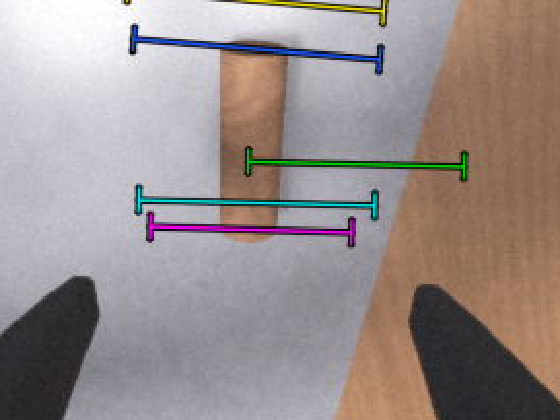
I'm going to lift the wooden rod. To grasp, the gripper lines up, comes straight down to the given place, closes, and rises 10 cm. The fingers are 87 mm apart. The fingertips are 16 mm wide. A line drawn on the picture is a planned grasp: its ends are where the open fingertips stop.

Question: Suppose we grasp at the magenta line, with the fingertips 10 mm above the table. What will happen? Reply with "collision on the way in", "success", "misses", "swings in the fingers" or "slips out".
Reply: success
